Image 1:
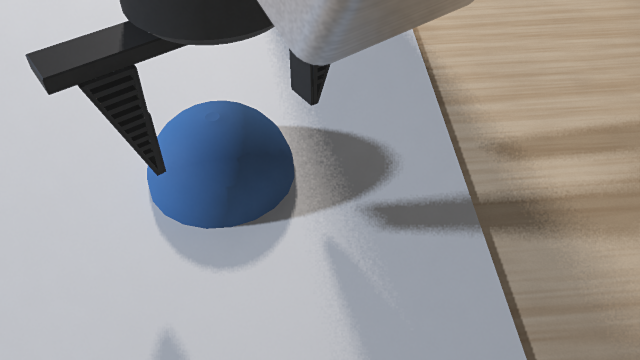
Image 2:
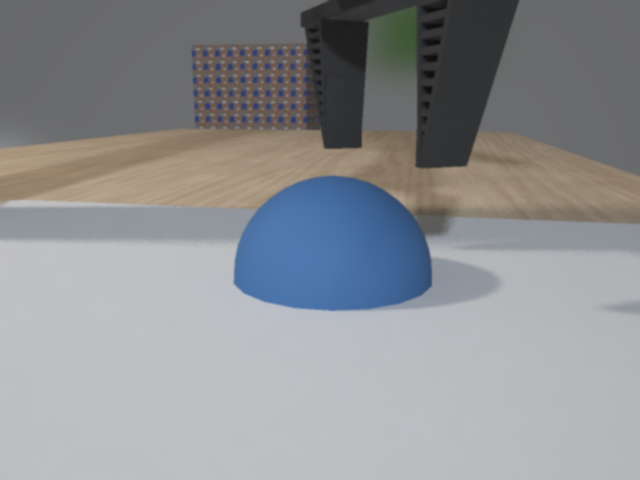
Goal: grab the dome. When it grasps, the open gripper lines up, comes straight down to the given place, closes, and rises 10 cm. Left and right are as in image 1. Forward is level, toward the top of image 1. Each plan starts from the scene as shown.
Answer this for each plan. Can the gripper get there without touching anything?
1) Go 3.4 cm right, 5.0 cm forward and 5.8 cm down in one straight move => No.
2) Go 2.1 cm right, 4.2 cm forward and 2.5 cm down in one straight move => No.
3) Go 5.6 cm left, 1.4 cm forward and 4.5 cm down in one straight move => No.
